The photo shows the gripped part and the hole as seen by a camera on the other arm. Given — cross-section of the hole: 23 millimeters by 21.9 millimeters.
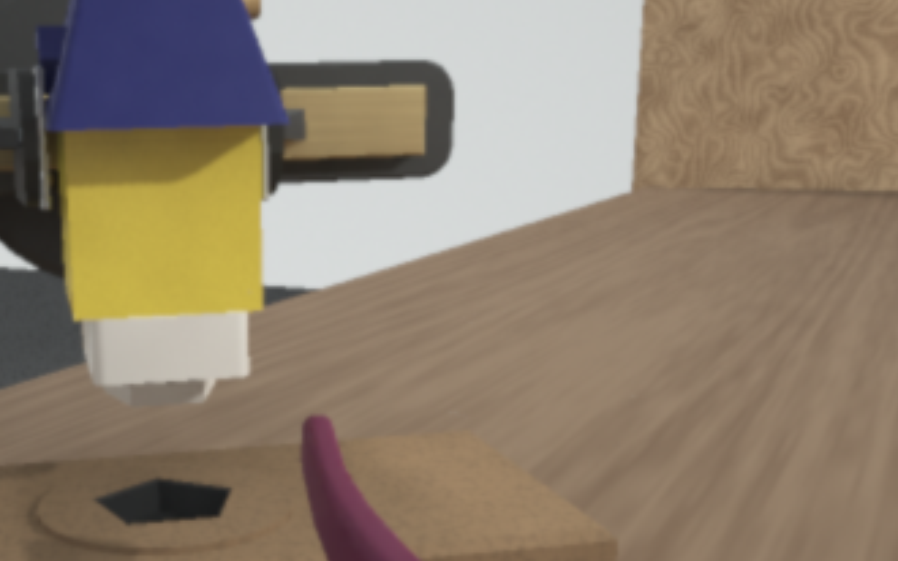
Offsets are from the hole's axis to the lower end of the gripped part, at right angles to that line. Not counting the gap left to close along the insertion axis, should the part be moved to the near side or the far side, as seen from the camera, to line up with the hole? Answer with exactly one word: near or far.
near
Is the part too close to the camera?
No.
